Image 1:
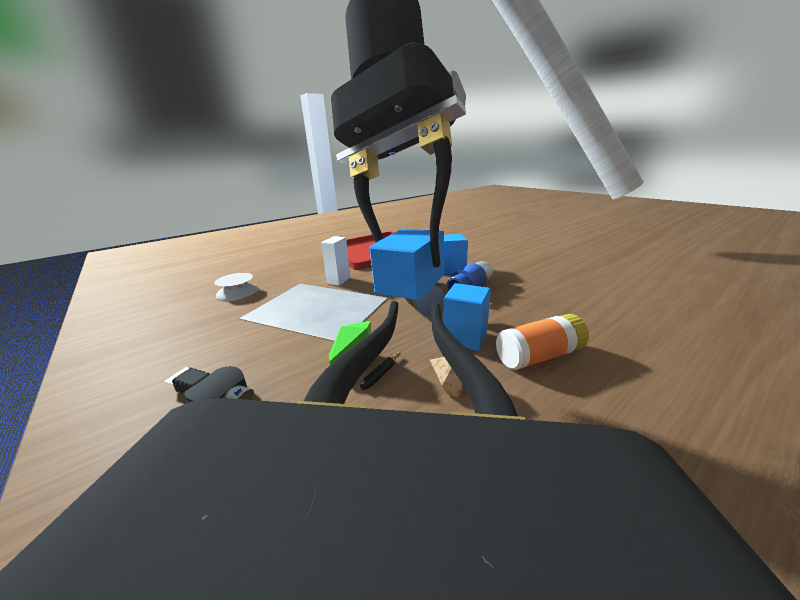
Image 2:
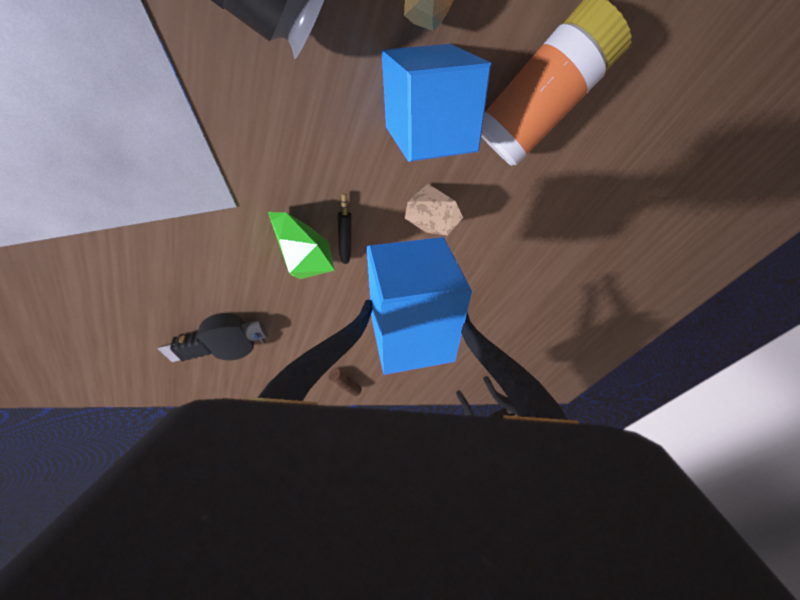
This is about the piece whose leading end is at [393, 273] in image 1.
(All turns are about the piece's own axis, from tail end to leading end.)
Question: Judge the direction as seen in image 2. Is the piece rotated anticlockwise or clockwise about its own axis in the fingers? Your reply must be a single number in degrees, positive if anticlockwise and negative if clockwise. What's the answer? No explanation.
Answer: 17

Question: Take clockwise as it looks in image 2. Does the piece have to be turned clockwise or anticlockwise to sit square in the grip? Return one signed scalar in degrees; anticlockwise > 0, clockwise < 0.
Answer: -17

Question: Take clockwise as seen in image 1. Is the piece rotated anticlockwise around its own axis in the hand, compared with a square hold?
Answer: No
